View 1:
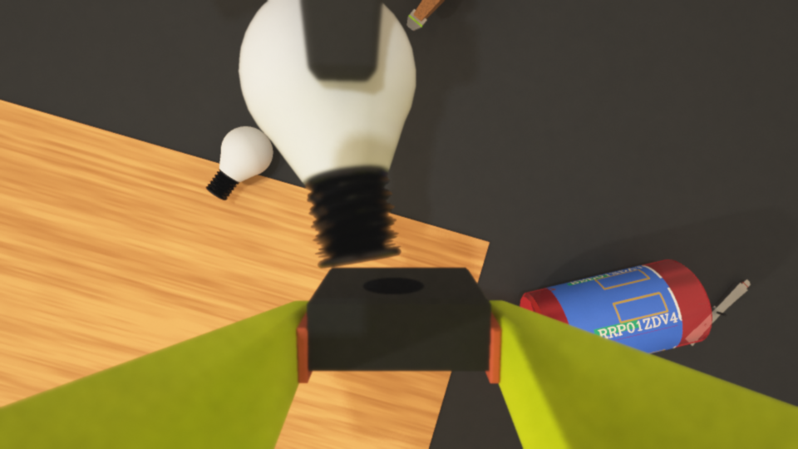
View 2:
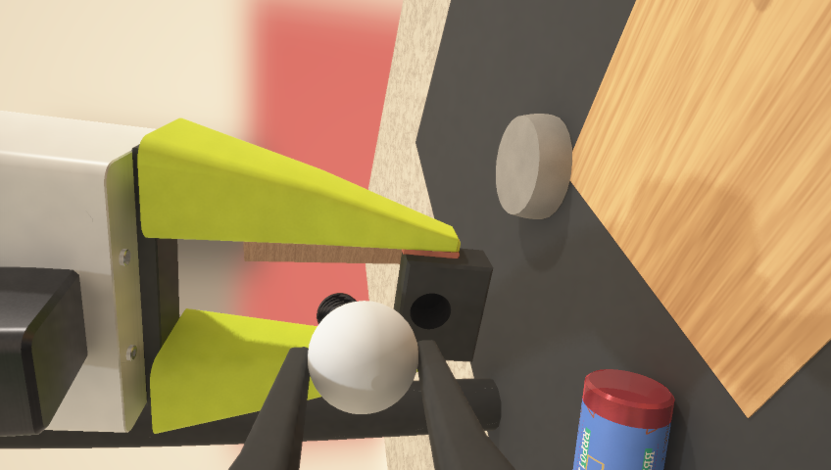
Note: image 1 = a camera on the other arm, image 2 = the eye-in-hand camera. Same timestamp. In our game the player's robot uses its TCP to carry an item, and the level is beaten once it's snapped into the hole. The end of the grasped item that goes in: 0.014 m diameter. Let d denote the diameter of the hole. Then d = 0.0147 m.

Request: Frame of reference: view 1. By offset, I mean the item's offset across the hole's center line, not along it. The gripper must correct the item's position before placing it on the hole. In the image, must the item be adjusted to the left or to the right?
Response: To the right
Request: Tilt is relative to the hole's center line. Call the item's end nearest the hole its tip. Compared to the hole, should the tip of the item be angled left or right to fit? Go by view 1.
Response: Left.
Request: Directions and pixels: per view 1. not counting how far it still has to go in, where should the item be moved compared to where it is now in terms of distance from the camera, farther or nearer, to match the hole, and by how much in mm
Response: farther, 32.4 mm
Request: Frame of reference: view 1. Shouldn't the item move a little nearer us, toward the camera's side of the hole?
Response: No
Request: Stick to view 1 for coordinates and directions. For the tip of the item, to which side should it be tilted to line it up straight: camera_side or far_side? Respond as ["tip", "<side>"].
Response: ["tip", "far_side"]
